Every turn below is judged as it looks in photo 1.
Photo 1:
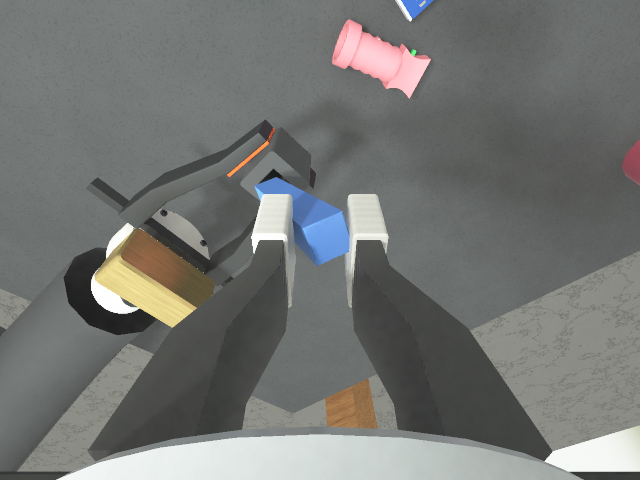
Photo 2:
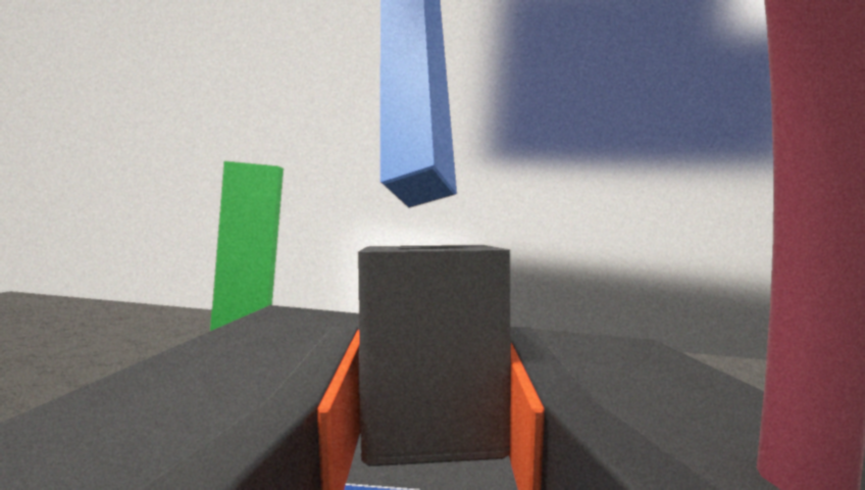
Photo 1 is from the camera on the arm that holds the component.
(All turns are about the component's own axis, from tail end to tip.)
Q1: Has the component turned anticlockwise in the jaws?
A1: yes
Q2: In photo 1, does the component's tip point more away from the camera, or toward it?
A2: away
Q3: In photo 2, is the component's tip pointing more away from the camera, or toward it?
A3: toward
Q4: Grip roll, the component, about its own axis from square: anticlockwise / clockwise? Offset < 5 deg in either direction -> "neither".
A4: anticlockwise
